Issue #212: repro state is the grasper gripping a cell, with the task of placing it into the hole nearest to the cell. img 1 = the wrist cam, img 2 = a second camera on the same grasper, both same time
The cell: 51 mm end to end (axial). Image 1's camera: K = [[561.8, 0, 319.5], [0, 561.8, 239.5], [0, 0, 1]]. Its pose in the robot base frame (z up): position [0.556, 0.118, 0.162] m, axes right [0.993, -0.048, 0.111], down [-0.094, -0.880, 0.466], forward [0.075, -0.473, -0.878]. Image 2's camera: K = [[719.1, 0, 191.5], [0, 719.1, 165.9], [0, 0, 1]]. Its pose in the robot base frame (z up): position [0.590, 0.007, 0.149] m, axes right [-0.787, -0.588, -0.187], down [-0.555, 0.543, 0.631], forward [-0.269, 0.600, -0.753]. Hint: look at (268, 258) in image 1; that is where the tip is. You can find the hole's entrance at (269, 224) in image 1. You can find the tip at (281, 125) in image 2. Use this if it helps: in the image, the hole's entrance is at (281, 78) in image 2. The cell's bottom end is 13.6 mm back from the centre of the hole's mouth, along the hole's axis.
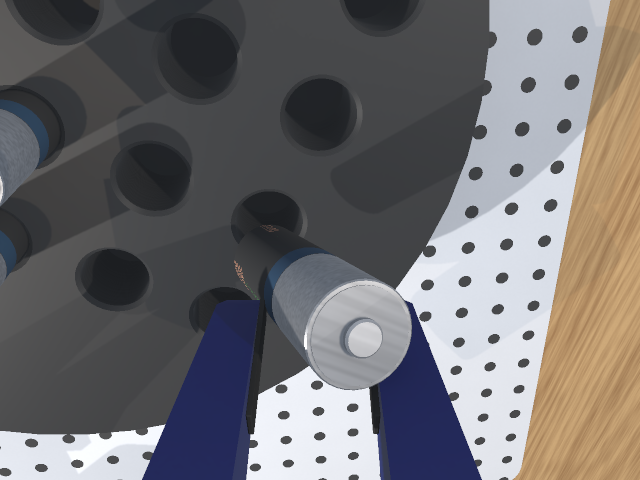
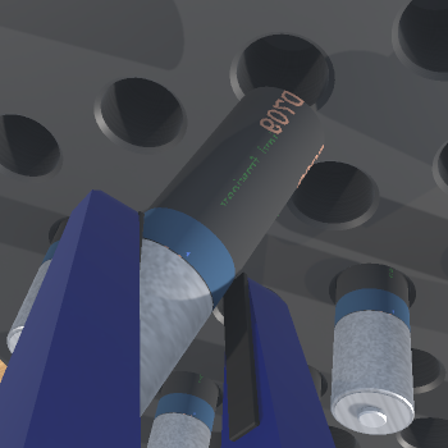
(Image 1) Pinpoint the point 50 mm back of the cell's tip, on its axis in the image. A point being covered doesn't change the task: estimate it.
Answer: (361, 336)
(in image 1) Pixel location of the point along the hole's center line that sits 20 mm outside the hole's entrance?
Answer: (272, 269)
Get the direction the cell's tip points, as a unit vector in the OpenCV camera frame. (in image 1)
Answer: [-0.31, -0.16, 0.94]
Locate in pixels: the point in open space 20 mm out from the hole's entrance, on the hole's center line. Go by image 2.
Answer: (268, 153)
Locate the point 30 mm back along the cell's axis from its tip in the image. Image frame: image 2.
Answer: (175, 264)
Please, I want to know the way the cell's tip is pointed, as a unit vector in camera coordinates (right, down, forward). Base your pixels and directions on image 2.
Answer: [0.52, -0.62, 0.59]
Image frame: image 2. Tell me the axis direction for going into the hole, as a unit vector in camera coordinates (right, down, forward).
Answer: [0.19, -0.63, 0.75]
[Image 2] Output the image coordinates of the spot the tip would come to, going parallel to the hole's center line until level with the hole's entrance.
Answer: (289, 76)
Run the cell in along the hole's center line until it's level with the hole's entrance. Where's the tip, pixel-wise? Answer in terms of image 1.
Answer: (267, 229)
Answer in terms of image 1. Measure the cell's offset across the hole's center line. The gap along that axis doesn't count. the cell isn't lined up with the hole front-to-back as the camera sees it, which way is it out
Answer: back, away from the camera
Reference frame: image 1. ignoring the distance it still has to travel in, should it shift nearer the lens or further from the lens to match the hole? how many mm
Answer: nearer the lens, 1.2 mm
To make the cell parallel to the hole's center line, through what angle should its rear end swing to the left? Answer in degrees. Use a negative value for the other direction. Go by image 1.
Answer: 12
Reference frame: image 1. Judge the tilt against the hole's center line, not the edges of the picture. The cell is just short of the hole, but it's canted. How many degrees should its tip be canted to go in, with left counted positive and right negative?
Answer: -12°
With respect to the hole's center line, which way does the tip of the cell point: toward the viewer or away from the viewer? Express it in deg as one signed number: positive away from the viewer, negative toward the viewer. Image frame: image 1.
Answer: 18
